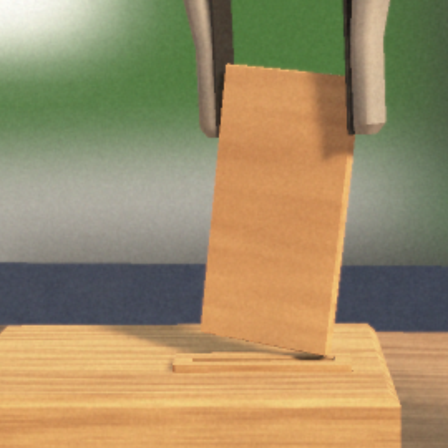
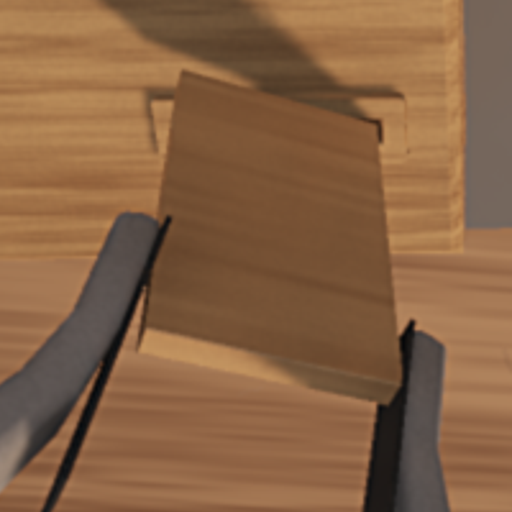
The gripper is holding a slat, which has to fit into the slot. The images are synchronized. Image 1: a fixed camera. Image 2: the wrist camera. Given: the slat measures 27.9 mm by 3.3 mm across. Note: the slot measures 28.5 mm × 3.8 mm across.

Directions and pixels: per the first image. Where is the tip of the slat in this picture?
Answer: x=264, y=342

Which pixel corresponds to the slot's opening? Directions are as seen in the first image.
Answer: x=262, y=358

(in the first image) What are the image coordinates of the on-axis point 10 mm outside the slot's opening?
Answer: x=261, y=309

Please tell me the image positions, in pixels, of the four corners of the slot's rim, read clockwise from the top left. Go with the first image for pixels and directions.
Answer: x=192, y=356, x=332, y=356, x=333, y=360, x=191, y=361

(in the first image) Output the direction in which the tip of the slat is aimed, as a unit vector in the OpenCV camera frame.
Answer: [-0.09, 0.98, 0.15]

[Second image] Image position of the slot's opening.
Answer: x=281, y=132

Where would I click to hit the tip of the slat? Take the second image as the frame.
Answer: x=278, y=106

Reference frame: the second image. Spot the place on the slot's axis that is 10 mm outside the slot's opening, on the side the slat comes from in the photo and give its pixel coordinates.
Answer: x=272, y=170

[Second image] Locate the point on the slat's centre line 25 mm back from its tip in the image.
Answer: x=276, y=206

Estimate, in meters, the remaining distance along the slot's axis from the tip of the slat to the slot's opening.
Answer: 0.002 m

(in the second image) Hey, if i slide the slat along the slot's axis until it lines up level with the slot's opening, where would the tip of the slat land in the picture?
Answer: x=280, y=99

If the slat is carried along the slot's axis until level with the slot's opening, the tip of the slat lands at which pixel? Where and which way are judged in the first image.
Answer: x=264, y=352

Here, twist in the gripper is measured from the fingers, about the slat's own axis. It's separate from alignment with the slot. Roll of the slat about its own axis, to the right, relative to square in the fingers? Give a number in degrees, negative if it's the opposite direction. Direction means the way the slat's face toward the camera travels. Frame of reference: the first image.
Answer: +6

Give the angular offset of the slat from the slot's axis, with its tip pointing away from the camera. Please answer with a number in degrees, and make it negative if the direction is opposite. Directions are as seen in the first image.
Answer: 0

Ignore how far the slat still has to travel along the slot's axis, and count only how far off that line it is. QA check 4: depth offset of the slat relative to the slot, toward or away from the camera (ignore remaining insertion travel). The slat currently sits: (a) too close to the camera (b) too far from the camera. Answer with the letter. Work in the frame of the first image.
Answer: b

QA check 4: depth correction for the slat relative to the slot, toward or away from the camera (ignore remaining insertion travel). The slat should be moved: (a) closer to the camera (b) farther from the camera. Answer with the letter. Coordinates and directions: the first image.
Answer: a

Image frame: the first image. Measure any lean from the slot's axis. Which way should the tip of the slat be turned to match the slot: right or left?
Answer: Right

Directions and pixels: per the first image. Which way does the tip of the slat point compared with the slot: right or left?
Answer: Left

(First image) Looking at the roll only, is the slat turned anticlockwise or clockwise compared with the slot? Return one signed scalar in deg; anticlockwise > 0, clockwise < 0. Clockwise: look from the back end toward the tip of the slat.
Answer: -23

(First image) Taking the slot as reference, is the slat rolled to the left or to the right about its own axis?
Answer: Left
